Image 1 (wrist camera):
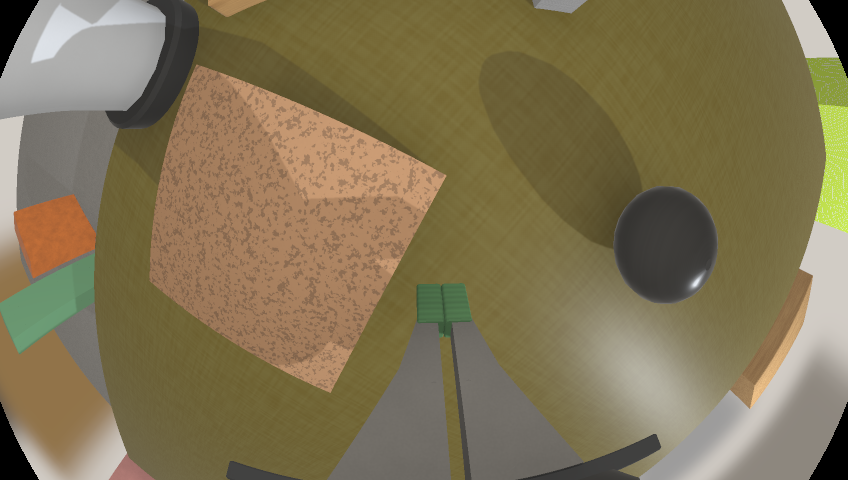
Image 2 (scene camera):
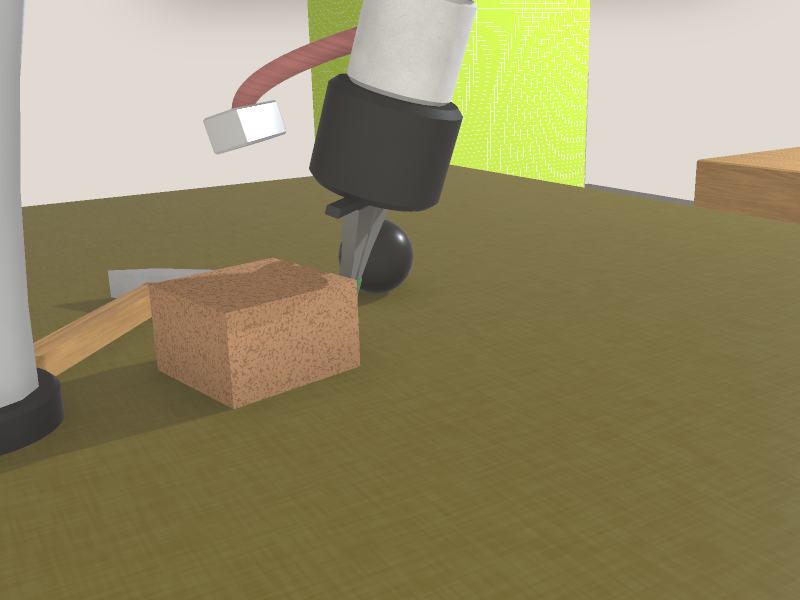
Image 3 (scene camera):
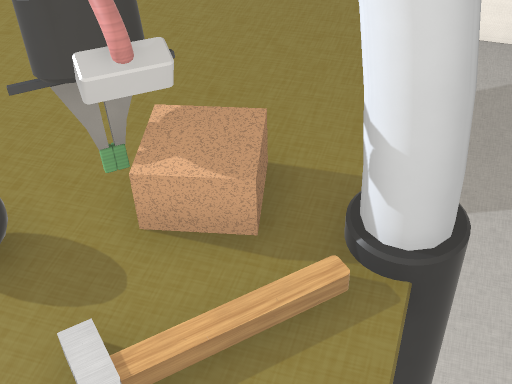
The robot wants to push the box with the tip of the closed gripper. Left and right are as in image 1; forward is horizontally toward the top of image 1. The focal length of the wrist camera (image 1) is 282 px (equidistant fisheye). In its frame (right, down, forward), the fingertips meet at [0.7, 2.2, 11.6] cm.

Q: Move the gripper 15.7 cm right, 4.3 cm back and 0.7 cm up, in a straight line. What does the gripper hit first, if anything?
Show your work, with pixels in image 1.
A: Path of the gripper's tip: [440, 292] to [674, 337]
Height above the table: 2.4 cm to 3.1 cm
Nothing is in the way.
Answer: Nothing

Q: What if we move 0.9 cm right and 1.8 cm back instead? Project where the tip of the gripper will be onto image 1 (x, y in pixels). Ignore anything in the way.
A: [460, 327]

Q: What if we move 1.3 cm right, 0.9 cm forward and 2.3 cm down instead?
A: [462, 253]

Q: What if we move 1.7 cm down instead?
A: [437, 276]
